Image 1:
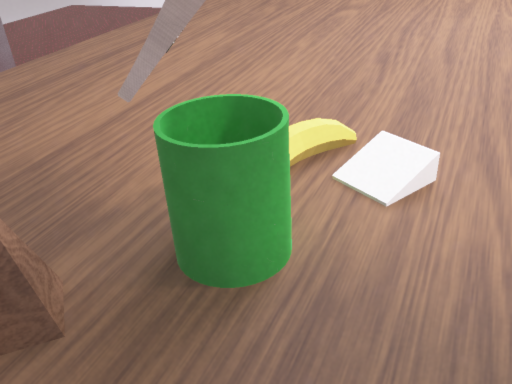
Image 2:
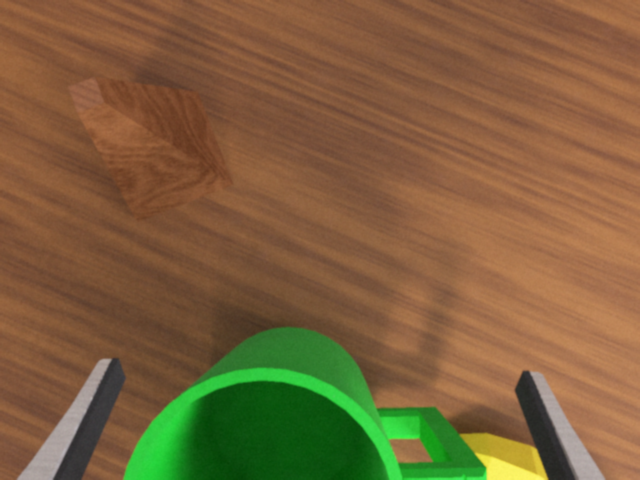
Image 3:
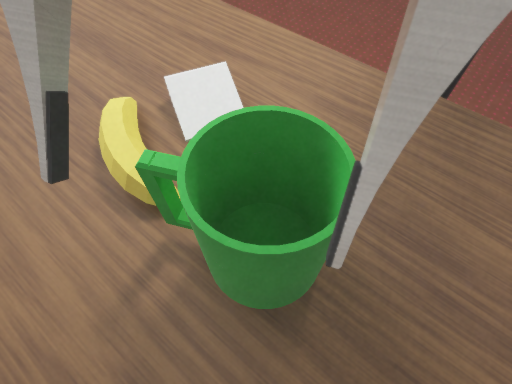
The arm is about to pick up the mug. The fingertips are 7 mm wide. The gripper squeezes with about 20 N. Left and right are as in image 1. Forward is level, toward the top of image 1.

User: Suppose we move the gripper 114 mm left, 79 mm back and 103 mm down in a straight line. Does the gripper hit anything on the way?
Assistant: No
